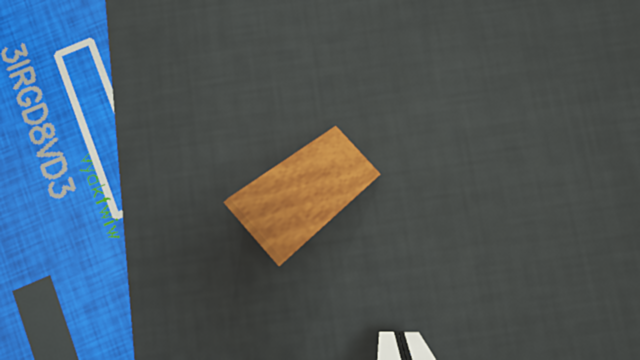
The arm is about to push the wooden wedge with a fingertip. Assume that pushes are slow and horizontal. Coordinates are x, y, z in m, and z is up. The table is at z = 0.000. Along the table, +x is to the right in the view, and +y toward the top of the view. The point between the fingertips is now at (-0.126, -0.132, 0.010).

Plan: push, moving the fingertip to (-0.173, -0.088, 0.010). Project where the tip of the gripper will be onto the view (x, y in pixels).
(258, 216)

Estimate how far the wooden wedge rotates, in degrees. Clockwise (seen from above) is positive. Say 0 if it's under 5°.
49
